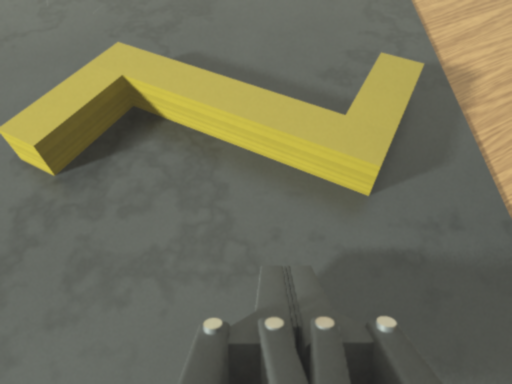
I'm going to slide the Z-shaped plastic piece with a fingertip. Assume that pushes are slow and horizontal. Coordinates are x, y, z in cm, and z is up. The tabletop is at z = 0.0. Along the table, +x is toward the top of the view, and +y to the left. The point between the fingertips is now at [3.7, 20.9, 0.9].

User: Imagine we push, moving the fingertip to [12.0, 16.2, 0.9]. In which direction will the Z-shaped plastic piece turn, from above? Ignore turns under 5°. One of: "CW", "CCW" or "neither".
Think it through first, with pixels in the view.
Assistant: The push goes from [285, 294] to [370, 132].
In the view, it goes mostly up.
The center of mass is at [228, 110].
The push's line passes right of the center of mass.
Pushing up, right of the center of mass, turns it counterclockwise.
Answer: CCW
